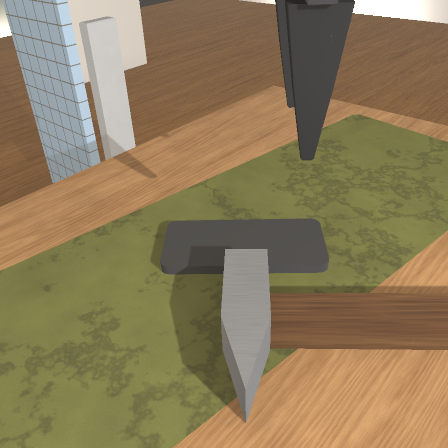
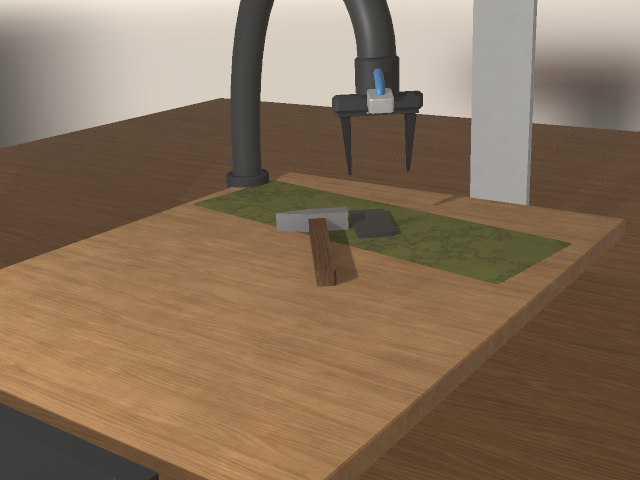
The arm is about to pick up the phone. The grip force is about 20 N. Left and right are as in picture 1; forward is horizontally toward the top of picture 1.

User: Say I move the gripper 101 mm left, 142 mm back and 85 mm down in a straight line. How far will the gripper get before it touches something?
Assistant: All the way
